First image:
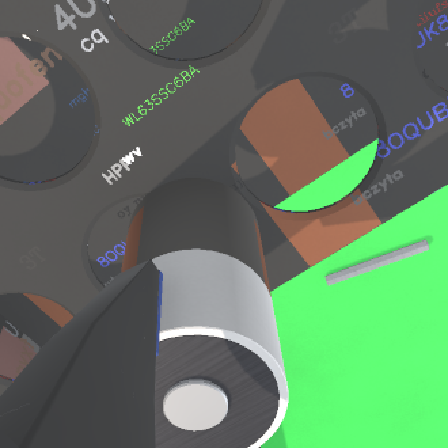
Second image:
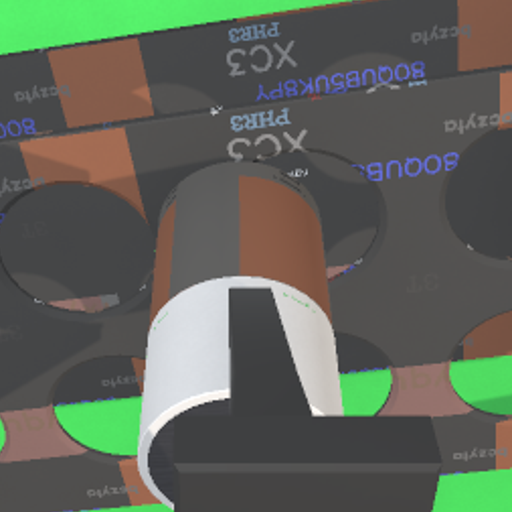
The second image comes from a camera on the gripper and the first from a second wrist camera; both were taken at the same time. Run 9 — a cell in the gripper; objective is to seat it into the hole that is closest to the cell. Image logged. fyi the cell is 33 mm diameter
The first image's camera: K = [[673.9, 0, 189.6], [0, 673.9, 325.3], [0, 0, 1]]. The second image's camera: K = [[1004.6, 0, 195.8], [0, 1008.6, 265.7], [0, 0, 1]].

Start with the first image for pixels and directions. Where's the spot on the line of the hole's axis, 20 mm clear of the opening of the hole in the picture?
[150, 302]

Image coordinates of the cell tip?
[193, 238]

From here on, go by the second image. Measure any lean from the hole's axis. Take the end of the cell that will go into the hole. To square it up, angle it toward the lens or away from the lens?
Away from the lens

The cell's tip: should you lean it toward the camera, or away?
away

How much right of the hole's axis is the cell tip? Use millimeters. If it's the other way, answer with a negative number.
-11.9

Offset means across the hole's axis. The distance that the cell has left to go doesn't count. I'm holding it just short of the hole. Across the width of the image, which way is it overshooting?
To the left.

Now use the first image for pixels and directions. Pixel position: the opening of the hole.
[152, 257]

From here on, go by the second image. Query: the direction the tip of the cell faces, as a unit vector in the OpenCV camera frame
[0.03, -0.63, 0.77]

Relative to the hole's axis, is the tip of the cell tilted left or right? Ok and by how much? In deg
right, 1°

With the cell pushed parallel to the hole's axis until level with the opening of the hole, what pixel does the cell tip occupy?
[239, 226]

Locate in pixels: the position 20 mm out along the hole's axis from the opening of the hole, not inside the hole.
[304, 286]

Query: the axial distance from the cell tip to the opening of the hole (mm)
0.8 mm

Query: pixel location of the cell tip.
[239, 228]

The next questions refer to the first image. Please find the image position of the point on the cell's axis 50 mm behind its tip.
[194, 364]

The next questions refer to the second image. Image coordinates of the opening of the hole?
[298, 226]

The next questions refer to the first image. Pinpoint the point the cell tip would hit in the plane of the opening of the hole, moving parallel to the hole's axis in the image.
[193, 237]
